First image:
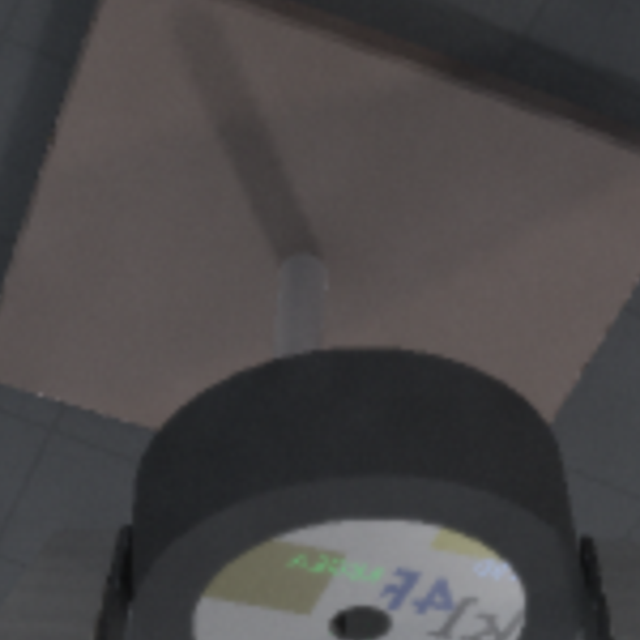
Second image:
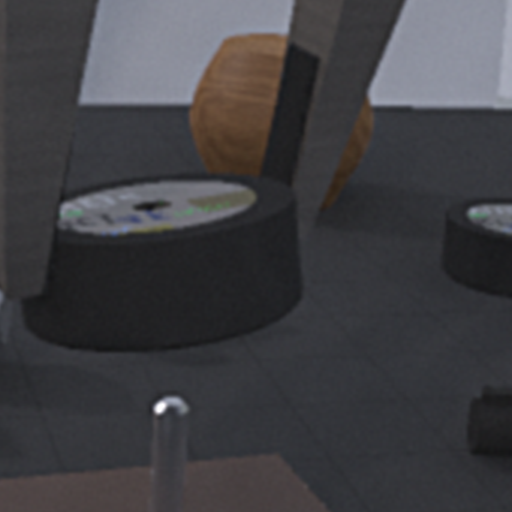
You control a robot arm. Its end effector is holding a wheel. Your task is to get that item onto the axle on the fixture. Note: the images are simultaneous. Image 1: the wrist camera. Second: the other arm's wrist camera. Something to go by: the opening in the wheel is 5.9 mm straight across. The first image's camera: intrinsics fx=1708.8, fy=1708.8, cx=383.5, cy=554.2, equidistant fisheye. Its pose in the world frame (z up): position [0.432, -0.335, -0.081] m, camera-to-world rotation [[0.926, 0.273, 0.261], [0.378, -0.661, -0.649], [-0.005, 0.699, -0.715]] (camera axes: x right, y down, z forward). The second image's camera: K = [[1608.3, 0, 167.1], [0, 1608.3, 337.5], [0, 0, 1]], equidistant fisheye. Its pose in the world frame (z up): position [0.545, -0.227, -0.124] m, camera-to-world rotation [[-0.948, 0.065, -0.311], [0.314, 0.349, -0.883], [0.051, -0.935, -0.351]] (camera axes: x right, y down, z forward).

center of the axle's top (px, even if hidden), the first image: (293, 407)
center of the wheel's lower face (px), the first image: (348, 493)
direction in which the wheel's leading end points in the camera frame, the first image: [-0.08, -0.79, 0.61]
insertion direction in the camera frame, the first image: [0.00, -0.70, 0.71]
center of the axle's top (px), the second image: (172, 401)
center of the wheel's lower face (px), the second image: (163, 308)
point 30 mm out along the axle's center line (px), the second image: (182, 219)
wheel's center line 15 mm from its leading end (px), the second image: (152, 211)
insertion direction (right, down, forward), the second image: [-0.05, 0.94, 0.35]
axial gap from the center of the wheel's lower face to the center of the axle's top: 1.80 cm
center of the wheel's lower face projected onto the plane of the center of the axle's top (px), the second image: (157, 418)
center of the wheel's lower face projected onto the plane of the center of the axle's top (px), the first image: (352, 379)
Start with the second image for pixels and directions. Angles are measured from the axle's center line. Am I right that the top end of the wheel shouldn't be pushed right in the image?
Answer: No
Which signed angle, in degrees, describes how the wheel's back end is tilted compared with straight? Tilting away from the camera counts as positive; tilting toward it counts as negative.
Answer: +3°
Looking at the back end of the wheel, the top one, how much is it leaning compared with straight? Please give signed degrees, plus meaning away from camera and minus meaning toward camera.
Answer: +3°
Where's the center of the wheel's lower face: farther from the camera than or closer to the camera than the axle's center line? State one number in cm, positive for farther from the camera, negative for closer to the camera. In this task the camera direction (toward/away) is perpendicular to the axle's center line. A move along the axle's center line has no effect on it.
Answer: -0.71
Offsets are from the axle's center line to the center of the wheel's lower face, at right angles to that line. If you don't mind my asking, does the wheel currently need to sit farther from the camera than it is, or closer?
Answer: farther
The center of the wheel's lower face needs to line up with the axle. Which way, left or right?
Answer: right
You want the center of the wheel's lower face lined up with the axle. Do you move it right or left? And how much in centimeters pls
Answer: right, 0.22 cm
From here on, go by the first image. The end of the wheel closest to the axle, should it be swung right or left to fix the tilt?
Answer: It should be swung right.
